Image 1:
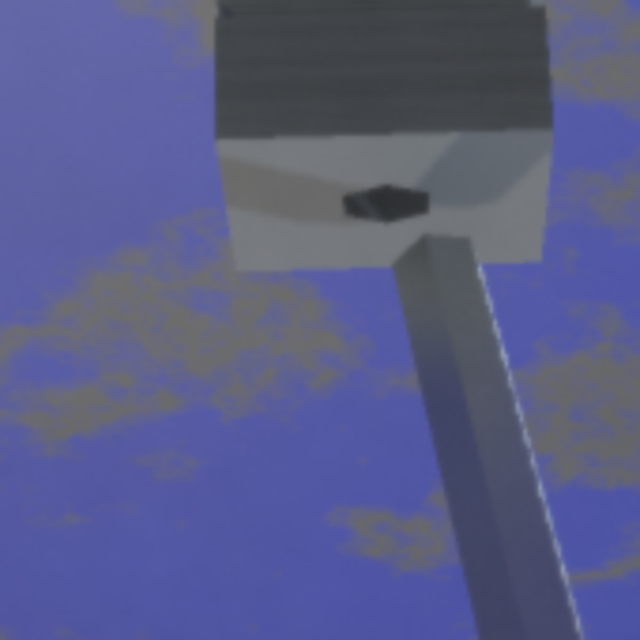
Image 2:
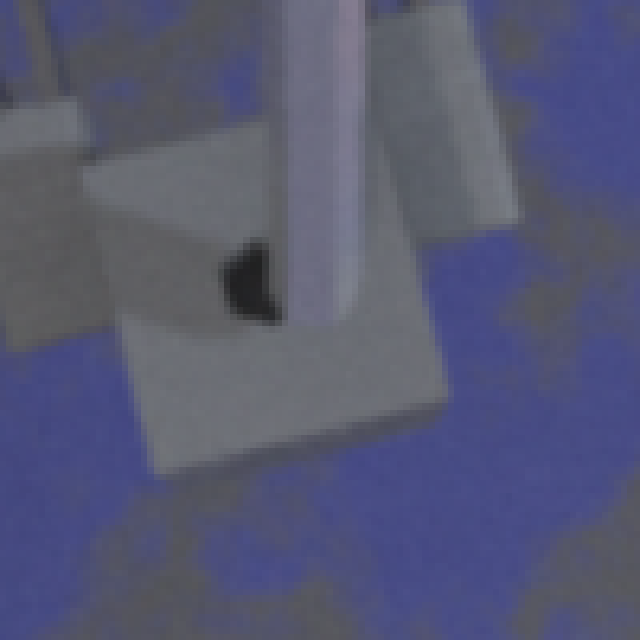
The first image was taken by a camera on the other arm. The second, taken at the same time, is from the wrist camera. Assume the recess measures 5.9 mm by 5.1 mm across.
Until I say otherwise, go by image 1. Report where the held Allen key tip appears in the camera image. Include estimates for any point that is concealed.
(436, 264)
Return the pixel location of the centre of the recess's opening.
(386, 204)
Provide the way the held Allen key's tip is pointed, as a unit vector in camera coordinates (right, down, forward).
[-0.15, -0.50, 0.85]
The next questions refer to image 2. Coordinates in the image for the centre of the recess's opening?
(263, 281)
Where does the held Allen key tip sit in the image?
(314, 295)
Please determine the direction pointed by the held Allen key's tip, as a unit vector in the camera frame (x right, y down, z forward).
[0.00, 0.66, 0.76]
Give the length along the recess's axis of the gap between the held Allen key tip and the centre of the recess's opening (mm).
3.1
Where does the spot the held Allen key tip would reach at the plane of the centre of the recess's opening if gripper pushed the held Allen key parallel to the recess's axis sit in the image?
(314, 300)
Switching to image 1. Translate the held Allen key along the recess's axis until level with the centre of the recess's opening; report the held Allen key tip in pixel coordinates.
(434, 215)
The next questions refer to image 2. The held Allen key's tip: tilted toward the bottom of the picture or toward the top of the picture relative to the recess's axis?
down
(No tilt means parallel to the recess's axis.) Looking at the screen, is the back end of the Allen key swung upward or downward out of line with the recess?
upward
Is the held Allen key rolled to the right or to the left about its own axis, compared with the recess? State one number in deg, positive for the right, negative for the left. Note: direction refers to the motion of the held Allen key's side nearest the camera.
13.3
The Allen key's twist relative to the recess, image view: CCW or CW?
CCW
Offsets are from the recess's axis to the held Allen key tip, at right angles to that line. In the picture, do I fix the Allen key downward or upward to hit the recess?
Fix it upward in the picture.
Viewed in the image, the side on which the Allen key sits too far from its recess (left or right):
Right
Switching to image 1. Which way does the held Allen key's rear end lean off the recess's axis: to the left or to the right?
right
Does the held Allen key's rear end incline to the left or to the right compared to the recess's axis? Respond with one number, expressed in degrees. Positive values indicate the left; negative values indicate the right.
-7.7
